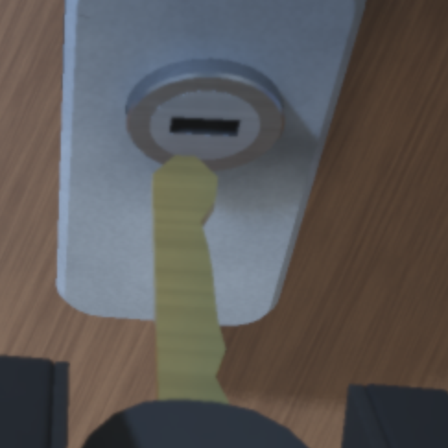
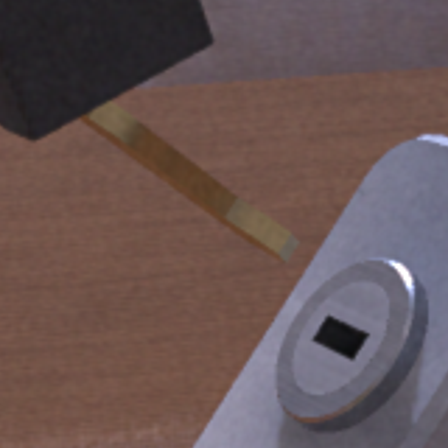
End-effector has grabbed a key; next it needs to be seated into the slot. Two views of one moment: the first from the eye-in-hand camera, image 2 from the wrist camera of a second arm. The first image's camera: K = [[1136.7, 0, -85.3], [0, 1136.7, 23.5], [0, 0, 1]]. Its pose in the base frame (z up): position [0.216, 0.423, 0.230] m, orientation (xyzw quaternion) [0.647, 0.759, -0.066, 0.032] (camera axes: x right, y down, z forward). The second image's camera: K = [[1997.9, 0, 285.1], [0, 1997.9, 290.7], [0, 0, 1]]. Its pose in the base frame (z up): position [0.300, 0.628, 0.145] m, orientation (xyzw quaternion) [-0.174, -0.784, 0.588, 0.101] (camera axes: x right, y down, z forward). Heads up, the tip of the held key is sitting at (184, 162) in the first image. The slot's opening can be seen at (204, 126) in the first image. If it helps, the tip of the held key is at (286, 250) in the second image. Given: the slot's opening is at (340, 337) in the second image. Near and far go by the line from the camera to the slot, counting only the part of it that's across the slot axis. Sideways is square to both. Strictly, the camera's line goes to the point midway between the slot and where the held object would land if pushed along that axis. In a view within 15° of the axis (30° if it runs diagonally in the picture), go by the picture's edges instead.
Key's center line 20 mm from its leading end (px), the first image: (191, 307)
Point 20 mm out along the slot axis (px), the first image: (213, 257)
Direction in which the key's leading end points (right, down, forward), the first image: [0.12, -0.71, 0.69]
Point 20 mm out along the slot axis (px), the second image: (209, 243)
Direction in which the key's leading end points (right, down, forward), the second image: [0.68, 0.49, 0.54]
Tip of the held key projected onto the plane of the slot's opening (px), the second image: (346, 294)
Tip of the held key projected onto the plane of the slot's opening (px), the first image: (181, 102)
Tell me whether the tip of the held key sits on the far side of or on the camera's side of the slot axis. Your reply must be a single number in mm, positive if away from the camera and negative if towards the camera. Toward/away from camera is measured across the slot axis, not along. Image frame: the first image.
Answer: -5.0
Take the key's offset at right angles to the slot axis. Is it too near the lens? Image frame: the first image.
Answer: Yes
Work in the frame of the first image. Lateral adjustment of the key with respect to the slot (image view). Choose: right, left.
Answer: Right
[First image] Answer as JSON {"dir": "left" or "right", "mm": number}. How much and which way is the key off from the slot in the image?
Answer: {"dir": "left", "mm": 2.7}
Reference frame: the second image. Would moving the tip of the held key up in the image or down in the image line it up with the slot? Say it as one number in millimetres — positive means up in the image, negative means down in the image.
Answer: -4.2
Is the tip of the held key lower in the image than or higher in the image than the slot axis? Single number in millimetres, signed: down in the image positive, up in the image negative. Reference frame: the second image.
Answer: -4.2
